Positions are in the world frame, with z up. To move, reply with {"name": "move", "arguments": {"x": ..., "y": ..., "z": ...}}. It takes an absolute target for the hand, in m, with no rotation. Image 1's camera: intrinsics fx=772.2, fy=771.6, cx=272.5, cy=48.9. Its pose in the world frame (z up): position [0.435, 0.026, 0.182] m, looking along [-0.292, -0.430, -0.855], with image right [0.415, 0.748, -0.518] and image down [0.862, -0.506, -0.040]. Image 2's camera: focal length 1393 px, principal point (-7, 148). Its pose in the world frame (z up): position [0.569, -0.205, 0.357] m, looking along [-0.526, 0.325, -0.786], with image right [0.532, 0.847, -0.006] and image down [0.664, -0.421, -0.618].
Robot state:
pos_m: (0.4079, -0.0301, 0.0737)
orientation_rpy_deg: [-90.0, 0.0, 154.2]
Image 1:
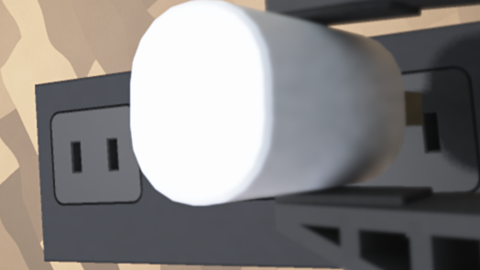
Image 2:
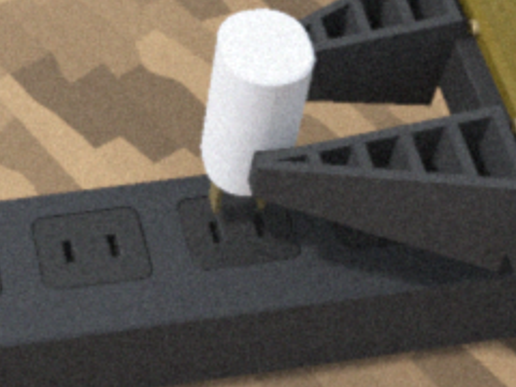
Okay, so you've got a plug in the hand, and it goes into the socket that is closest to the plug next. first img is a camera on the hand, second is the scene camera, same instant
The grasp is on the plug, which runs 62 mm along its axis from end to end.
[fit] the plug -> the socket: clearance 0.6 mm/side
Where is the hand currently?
(0.4079, -0.0301, 0.0737)
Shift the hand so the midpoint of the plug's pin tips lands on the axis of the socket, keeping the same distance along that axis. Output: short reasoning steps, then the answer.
Now at (0.4079, -0.0301, 0.0737)
Move by (0.0044, -0.0019, 0.0000)
x: 0.4079 + 0.0044 = 0.4123
y: -0.0301 - 0.0019 = -0.0320
z: 0.0737 + 0.0000 = 0.0737
Answer: {"name": "move", "arguments": {"x": 0.4123, "y": -0.0320, "z": 0.0737}}
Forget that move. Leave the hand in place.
{"name": "move", "arguments": {"x": 0.4079, "y": -0.0301, "z": 0.0737}}
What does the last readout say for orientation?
[-90.0, 0.0, 154.2]
